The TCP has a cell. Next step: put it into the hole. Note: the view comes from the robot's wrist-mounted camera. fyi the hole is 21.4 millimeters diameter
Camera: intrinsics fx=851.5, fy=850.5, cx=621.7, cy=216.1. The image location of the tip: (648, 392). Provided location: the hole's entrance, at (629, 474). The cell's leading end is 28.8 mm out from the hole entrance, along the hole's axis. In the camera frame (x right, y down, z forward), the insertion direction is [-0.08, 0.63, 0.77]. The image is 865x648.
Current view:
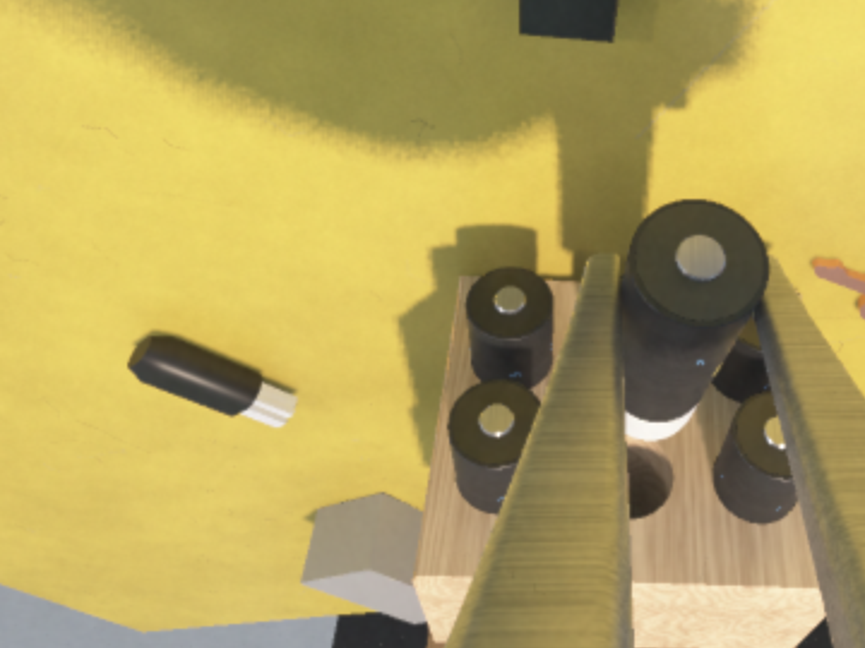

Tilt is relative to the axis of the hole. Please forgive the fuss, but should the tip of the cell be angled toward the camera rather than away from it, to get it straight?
Yes
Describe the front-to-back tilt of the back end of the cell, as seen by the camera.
Leaning toward the camera
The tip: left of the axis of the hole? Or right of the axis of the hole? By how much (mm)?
right, 0.2 mm
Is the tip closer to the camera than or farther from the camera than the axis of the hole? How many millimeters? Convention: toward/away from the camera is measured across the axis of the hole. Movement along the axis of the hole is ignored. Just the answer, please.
farther, 7.1 mm
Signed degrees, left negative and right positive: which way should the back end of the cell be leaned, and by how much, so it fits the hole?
-3°
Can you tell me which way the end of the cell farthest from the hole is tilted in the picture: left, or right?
Right
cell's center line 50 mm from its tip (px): (680, 309)
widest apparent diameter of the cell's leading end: 96 px
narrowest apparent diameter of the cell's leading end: 92 px
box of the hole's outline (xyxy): [585, 433, 673, 519]
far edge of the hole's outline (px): (638, 434)
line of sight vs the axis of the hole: 23°
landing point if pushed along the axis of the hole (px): (636, 447)
